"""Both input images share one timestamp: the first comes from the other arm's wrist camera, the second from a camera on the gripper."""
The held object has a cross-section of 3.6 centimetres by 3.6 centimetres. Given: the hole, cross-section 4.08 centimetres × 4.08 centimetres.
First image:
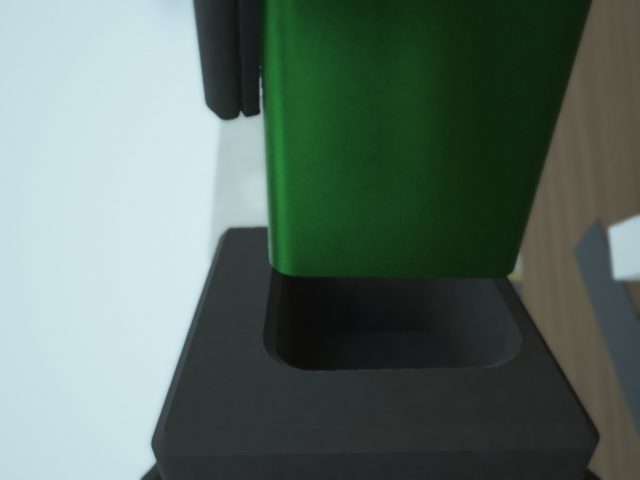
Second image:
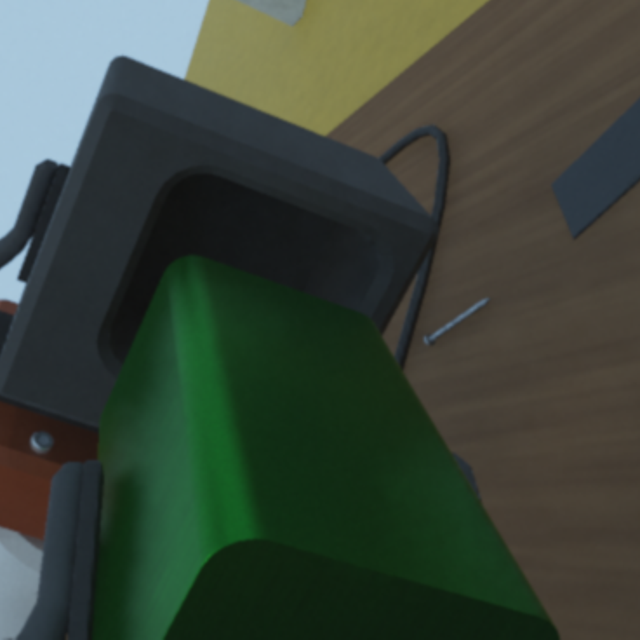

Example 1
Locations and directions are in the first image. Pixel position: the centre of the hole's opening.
(381,284)
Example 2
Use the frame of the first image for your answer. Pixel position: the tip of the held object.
(381,214)
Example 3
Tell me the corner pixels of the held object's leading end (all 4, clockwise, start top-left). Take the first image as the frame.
(282,171), (458,173), (525,279), (266,276)
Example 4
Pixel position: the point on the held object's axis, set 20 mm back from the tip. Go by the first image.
(392,97)
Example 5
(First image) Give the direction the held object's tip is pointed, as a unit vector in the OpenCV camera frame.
[-0.01, 0.85, 0.52]
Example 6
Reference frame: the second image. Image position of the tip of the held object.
(236,380)
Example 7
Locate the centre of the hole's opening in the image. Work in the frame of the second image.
(243,306)
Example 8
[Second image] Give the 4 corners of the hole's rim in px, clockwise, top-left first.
(181,164), (396,247), (297,431), (96,362)
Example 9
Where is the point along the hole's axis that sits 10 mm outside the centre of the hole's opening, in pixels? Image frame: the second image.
(249,333)
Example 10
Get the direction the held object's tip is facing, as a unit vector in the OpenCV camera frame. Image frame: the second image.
[-0.06, -0.37, 0.93]
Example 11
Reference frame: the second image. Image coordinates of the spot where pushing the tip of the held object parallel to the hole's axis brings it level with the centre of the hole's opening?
(226,325)
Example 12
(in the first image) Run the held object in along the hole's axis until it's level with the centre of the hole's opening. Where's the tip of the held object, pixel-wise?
(377,299)
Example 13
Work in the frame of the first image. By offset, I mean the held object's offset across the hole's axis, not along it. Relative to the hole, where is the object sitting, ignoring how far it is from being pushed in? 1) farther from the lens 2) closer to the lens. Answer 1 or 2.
2
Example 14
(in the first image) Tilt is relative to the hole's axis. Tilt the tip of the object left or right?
Right
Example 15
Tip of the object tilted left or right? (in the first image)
Left
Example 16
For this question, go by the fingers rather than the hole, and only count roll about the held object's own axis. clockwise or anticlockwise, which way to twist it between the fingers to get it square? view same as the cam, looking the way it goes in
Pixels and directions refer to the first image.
anticlockwise
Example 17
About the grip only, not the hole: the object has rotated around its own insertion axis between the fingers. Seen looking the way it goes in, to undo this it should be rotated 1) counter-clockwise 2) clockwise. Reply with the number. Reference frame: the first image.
1
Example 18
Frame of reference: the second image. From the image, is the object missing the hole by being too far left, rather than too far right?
Yes
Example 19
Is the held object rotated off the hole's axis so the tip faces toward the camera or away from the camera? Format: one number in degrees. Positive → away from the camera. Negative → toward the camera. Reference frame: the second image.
-1.6
